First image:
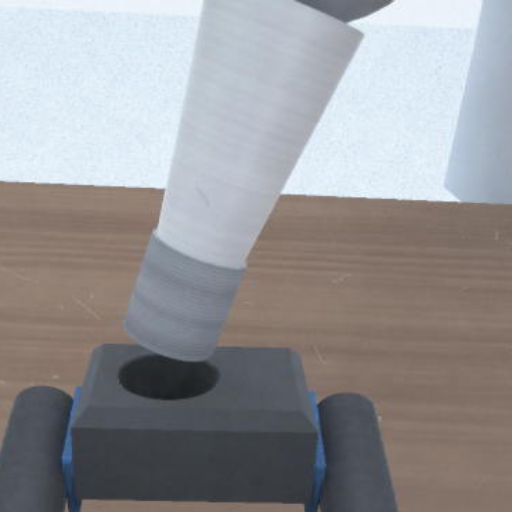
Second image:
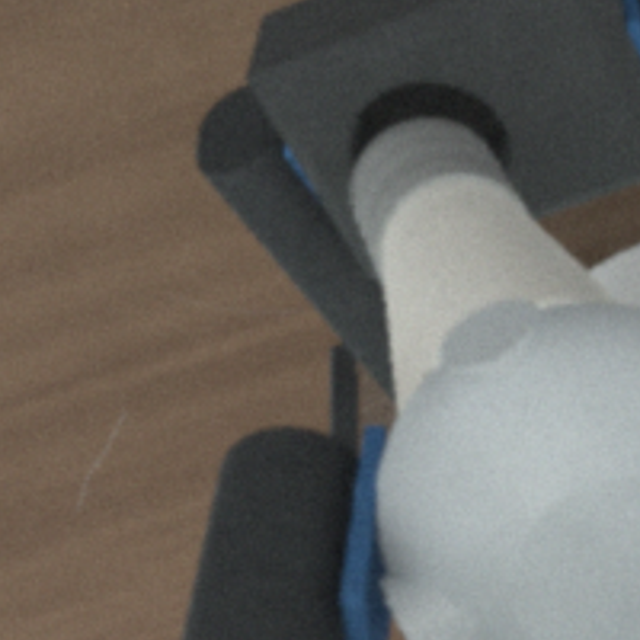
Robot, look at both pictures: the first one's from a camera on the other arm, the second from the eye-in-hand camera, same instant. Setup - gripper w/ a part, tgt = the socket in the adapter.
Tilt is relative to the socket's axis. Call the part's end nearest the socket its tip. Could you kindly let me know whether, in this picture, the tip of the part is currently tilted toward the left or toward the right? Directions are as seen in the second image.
The tip is tilted toward the left.
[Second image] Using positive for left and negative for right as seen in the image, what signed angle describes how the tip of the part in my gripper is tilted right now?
13°
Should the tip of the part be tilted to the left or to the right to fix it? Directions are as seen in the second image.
The tip should be tilted to the right.
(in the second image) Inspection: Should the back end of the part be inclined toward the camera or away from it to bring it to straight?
The back end should be inclined 13° away from the camera.
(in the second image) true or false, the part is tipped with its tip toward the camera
false
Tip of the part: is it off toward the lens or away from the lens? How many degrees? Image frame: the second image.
Away from the lens, 13°
